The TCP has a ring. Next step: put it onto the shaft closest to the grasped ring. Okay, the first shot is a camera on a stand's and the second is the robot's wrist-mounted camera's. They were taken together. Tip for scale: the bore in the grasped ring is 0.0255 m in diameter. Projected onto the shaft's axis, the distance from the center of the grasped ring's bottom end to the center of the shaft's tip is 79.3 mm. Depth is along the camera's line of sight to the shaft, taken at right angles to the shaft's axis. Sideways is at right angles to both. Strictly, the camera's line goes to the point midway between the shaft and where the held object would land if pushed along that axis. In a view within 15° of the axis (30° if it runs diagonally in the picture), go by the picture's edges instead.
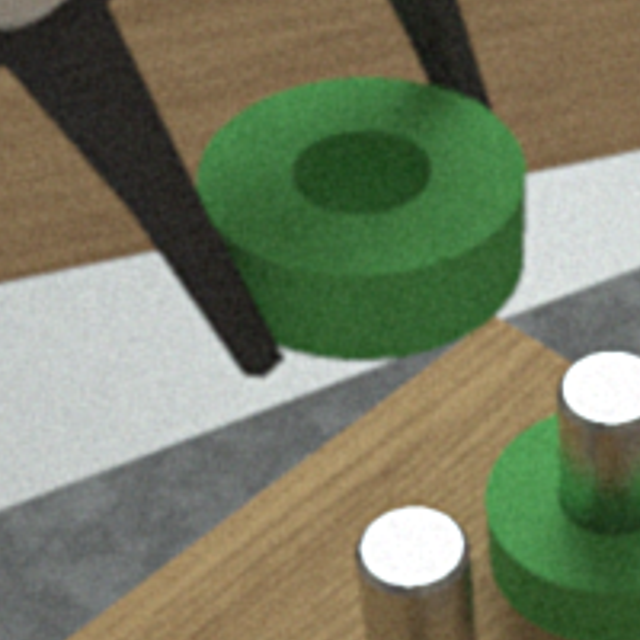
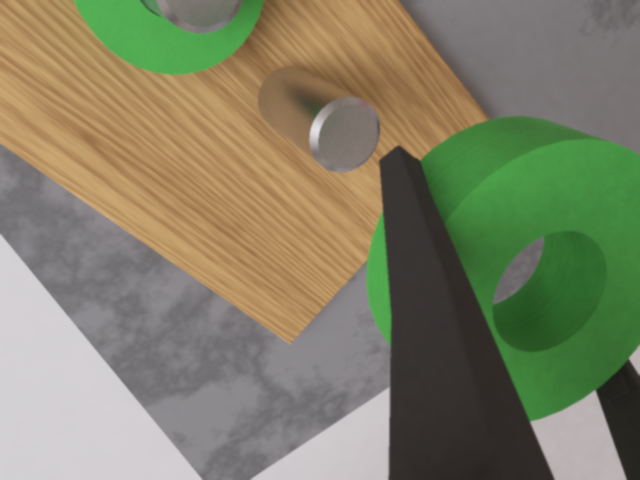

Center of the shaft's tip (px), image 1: (411, 546)
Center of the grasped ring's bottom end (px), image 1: (365, 258)
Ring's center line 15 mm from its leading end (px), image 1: (362, 192)
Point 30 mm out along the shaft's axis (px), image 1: (401, 448)
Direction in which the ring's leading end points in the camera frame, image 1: [0.00, 0.68, 0.73]
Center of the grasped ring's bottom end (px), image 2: (493, 253)
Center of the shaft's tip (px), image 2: (348, 137)
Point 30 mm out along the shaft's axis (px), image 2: (394, 166)
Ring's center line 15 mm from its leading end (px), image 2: (535, 282)
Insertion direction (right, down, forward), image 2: [-0.39, -0.40, 0.83]
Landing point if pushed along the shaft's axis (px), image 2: (340, 147)
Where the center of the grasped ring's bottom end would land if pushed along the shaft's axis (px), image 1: (396, 538)
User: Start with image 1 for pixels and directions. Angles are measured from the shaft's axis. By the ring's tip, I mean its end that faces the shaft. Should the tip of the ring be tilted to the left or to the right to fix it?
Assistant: The tip should be tilted to the right.
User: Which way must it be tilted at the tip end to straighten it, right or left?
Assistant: right
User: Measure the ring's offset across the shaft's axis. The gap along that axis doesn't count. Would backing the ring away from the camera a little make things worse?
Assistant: Yes
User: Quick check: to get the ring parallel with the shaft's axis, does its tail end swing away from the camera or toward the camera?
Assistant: Toward
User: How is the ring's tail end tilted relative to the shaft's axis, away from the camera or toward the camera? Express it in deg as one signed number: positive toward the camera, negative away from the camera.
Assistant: -4
